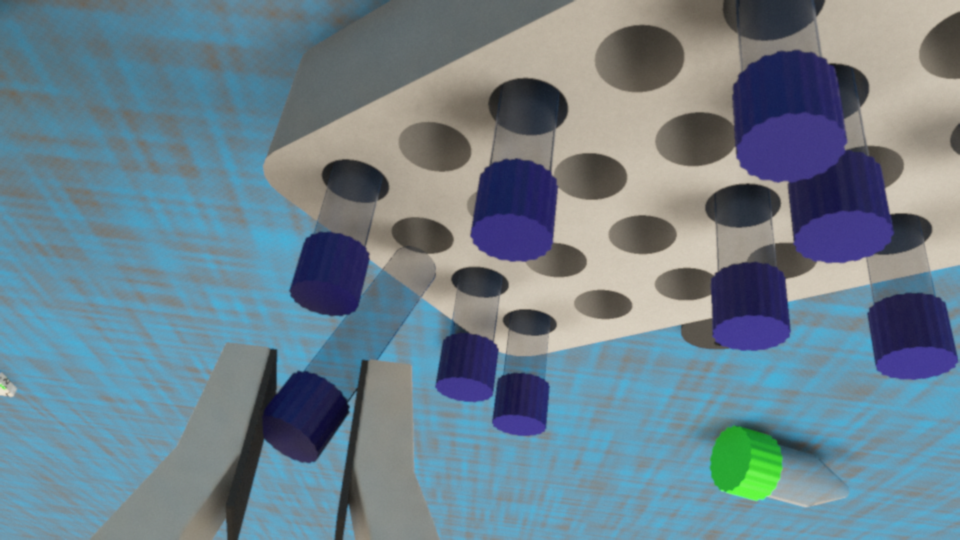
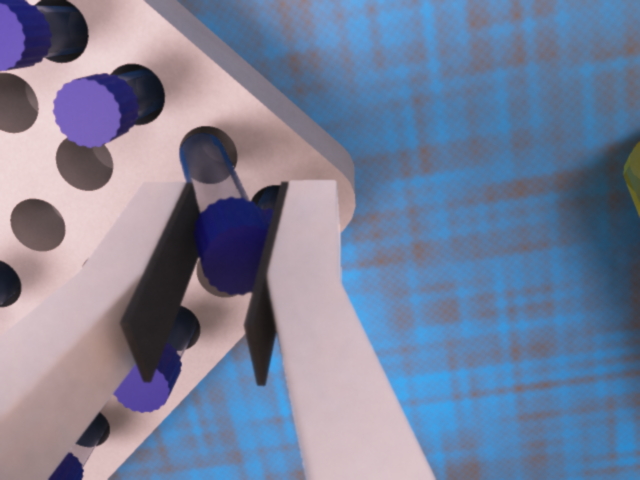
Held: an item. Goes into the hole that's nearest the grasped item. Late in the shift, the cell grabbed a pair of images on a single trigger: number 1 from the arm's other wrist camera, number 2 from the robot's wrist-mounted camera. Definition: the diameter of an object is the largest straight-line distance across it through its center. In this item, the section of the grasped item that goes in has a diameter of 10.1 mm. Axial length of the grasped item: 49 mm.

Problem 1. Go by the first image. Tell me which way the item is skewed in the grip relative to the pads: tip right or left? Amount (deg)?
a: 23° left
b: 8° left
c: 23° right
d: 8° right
c
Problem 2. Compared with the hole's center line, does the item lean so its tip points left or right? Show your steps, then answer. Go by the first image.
Tip at (417, 262)
30 mm back along its center line: (343, 362)
If it were straight, that would be at (391, 391)
The difference has a component of 51.7 px left
At about 5.25 px/mm, that's 51.7 / 5.25 = 9.8 mm
Its back end leans asin(9.8 / 30) = 19° that way, so its tip points right
Answer: right
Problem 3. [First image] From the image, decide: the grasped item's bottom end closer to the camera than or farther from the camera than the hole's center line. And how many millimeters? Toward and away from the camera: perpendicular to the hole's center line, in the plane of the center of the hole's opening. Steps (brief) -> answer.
The first image: tip at (417, 262), hole at (422, 236)
The second image: tip at (201, 153), hole at (208, 155)
Let g be the gap along the axis, d the offset away from the first image's camera, and s the offset to the right in the first image
s ≈ 0.0 mm
In the first image it looks 5.8 mm out along the axis: 0.83 g + 0.56 d = 5.8
In the second image it looks 0.7 mm out along the axis: 0.31 g - 0.64 d + 0.71 s = 0.7
Solving: g = 5.8 mm, d = 1.7 mm
Answer: 1.7 mm farther
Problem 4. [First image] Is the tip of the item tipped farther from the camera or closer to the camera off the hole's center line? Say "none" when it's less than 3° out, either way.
farther
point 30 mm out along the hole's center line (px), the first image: (397, 360)
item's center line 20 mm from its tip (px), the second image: (215, 188)
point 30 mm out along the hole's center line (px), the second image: (173, 190)
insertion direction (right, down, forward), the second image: [0.05, -0.34, 0.94]
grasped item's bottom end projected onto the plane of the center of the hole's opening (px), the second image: (207, 148)
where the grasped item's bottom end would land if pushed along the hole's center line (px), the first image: (421, 240)
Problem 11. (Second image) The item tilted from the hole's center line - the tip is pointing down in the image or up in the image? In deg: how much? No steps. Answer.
8° up
